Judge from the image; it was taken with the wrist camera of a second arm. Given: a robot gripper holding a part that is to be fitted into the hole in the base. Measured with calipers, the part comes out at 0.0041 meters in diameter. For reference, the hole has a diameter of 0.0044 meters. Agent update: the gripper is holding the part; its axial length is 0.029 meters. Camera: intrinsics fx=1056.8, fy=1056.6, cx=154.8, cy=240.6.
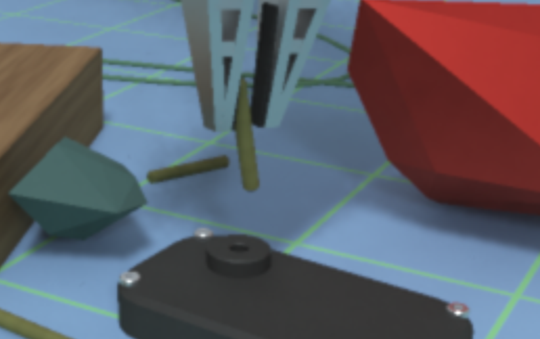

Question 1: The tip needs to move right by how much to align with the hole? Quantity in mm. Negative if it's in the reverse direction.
-2.4
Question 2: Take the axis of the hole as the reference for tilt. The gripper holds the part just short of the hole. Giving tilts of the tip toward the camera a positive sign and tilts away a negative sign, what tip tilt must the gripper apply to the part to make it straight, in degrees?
+9.3°
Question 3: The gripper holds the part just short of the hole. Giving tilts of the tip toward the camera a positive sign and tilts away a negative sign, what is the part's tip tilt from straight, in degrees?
-9.3°
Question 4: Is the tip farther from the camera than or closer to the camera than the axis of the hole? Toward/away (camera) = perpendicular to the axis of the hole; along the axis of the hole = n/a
farther
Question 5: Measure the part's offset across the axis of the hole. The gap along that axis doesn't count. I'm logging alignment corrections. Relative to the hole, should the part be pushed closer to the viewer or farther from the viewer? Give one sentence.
It should be pushed closer to the viewer.
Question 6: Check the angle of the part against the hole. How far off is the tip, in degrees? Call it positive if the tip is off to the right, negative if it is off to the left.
+8.4°
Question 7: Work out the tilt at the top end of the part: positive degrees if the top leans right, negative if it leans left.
-8.4°
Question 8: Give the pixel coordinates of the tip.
[251, 188]
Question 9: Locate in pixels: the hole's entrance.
[239, 247]
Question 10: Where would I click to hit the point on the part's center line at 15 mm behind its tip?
[244, 132]
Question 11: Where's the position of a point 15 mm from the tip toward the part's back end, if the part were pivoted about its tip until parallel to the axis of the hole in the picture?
[253, 128]
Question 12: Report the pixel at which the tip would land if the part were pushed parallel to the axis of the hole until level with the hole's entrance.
[249, 231]
